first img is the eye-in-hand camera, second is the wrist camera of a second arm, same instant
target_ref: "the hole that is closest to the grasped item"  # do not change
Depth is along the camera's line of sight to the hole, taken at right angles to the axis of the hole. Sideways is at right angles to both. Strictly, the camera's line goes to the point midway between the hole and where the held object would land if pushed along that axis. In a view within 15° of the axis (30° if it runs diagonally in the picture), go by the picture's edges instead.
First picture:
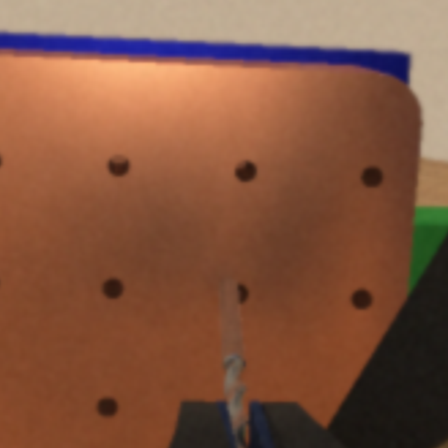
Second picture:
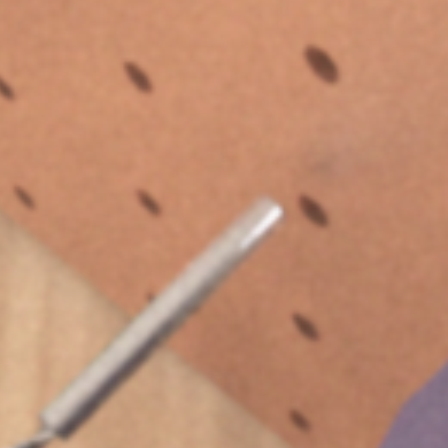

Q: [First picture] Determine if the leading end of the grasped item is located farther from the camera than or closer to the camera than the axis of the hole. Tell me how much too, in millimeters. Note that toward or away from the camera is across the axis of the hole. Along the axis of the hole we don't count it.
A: Closer, 3 mm

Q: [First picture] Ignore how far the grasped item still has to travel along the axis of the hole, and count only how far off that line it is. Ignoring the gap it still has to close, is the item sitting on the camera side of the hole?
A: Yes

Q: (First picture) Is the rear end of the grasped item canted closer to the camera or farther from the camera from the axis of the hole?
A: Farther

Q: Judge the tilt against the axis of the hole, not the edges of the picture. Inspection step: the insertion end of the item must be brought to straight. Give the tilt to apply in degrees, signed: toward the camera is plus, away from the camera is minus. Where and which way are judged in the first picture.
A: -9°

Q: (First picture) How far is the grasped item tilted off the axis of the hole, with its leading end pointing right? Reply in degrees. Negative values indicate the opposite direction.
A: 6

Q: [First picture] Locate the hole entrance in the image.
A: (237, 294)

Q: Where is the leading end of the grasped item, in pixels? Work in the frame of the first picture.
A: (227, 286)

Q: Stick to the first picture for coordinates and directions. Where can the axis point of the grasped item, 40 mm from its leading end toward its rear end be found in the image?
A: (237, 413)

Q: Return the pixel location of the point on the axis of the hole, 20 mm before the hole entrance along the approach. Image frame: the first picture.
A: (250, 327)

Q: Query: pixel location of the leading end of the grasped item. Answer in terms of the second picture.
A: (275, 205)

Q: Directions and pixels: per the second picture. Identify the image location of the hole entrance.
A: (313, 211)

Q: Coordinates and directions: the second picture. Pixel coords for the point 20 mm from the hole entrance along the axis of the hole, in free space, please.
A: (151, 363)

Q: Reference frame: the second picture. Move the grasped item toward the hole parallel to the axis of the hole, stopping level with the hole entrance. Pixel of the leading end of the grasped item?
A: (296, 186)

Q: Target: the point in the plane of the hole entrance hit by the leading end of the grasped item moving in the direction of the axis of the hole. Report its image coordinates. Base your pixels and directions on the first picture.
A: (226, 282)
